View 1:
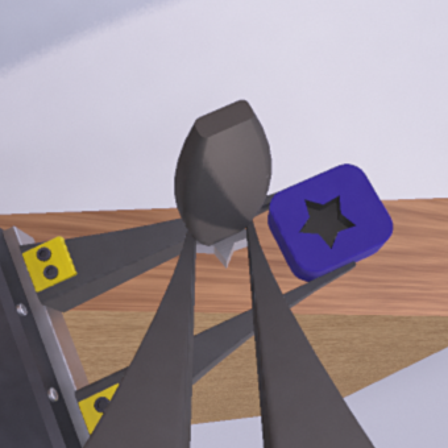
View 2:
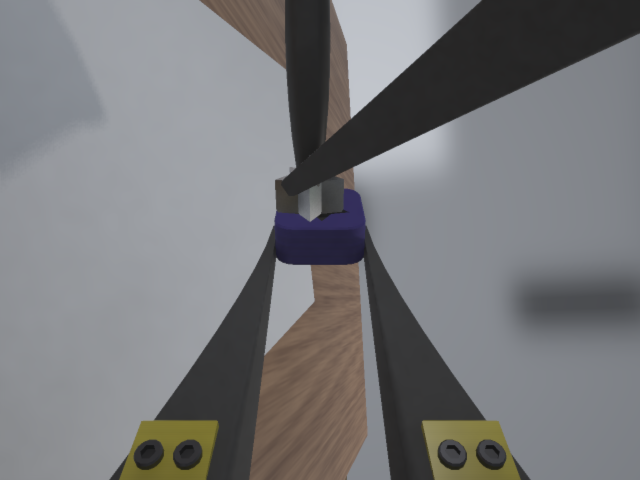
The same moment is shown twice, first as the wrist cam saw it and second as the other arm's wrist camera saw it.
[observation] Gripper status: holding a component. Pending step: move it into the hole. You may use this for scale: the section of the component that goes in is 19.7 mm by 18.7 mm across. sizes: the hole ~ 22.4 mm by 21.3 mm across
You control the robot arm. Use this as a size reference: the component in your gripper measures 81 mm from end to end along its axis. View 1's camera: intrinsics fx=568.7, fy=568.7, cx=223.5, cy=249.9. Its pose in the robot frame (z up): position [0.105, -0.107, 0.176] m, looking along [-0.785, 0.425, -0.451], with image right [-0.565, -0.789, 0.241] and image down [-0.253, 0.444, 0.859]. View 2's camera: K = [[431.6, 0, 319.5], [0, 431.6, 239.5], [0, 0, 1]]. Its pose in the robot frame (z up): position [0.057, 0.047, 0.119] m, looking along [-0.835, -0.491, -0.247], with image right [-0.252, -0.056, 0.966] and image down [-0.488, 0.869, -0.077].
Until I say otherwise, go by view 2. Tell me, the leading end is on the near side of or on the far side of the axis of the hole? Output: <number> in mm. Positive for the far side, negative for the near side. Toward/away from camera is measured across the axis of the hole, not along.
-41.7
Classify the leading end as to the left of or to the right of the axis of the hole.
Left
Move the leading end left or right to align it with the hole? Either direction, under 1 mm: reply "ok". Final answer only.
Right
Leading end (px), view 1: (221, 240)
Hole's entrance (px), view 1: (326, 220)
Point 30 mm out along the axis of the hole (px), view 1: (341, 189)
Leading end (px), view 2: (309, 208)
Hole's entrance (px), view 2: (321, 208)
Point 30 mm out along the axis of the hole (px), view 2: (321, 135)
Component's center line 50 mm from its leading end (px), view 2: (307, 22)
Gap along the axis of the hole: 19.0 mm
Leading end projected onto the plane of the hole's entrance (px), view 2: (310, 261)
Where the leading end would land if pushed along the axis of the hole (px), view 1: (222, 255)
